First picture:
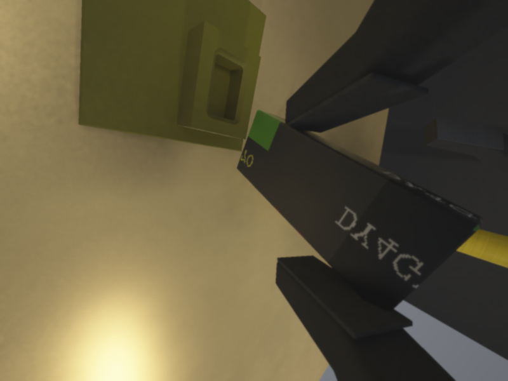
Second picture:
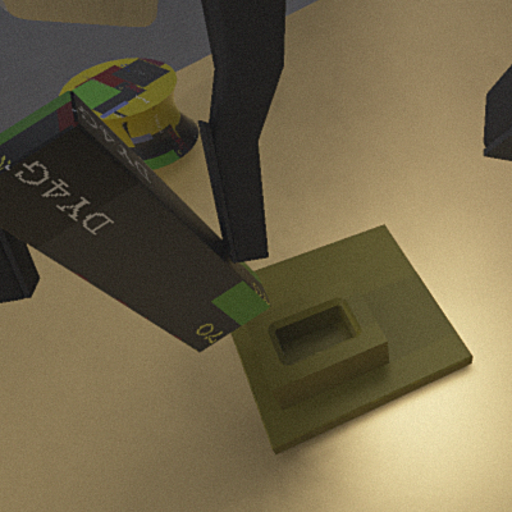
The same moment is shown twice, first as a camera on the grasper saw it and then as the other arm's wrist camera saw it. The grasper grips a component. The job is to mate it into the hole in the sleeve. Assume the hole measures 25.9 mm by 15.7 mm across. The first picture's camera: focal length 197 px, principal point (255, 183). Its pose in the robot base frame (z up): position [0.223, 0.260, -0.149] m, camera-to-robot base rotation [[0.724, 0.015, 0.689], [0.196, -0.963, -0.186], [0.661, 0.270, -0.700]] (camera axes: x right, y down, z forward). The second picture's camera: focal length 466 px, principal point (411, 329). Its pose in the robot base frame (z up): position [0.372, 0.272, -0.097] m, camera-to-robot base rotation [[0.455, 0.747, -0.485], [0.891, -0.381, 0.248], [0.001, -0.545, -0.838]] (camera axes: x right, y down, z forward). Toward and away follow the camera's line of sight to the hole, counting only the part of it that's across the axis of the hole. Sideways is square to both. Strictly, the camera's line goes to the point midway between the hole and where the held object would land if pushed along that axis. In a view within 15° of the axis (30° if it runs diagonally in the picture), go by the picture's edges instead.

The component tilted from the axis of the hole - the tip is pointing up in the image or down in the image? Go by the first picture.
Up
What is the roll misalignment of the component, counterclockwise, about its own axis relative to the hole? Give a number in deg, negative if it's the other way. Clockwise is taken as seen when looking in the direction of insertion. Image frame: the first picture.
1
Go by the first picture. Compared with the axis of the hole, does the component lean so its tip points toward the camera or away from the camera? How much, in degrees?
8 degrees away
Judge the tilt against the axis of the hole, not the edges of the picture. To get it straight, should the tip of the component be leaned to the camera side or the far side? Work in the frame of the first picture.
Lean it 8° to the camera side.
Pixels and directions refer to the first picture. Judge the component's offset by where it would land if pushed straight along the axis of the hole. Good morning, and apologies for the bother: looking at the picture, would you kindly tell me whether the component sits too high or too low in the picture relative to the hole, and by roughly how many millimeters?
Too low, by 21.9 mm
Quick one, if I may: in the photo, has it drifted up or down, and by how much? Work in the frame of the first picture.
Down, 21.9 mm
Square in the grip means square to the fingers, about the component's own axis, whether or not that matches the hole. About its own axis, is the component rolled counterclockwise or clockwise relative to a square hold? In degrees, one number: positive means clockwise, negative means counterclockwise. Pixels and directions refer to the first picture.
-1
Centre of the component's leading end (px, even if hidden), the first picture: (259, 143)
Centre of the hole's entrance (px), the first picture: (228, 89)
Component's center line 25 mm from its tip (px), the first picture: (301, 174)
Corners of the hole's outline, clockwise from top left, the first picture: (218, 51), (246, 67), (236, 121), (209, 113)
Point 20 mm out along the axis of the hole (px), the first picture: (256, 86)
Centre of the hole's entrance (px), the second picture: (314, 329)
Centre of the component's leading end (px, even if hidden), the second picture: (229, 313)
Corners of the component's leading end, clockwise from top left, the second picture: (190, 319), (257, 276), (270, 306), (200, 352)
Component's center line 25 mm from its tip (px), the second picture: (167, 263)
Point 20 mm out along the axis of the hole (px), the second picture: (303, 295)
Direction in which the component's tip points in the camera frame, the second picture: [0.28, 0.46, 0.84]
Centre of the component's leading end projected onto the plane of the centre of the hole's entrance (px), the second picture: (255, 358)
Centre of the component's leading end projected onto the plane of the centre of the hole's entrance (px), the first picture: (223, 136)
